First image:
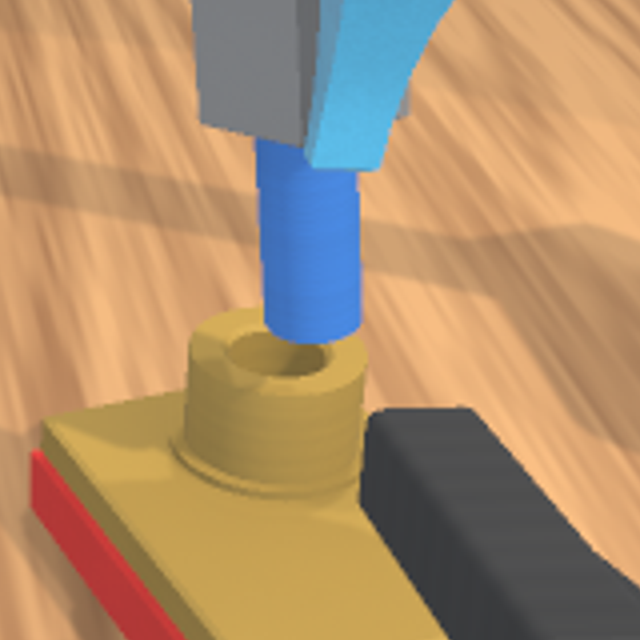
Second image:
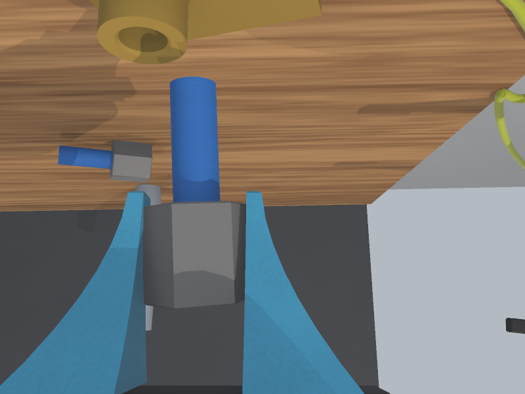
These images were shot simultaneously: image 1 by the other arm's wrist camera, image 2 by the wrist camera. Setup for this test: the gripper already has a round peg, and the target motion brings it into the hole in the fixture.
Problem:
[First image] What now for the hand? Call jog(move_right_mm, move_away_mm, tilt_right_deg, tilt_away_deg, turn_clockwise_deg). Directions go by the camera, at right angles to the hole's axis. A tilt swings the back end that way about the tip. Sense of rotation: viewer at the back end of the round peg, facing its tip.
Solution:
jog(-4.3, 13.9, 6, 3, 0)
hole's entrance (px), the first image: x=277, y=349
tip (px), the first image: x=313, y=318
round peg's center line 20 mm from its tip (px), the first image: x=307, y=189
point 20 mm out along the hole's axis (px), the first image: x=288, y=226
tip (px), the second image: x=193, y=84
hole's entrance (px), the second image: x=143, y=42
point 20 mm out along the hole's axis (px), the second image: x=140, y=107
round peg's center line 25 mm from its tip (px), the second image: x=195, y=173
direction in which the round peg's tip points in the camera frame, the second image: [-0.04, -1.00, 0.09]
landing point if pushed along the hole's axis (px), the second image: x=193, y=40
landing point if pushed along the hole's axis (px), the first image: x=304, y=403
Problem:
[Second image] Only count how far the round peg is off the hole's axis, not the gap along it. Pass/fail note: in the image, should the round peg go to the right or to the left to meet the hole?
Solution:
To the left
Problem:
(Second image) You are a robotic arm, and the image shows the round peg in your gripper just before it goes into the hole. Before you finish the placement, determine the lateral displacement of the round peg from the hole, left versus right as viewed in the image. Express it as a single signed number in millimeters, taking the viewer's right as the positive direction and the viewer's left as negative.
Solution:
+14.1 mm
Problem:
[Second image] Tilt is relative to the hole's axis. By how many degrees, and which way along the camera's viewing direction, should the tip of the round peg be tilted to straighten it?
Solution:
7° away from the camera
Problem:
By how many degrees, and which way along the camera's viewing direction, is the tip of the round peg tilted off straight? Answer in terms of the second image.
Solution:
7° toward the camera
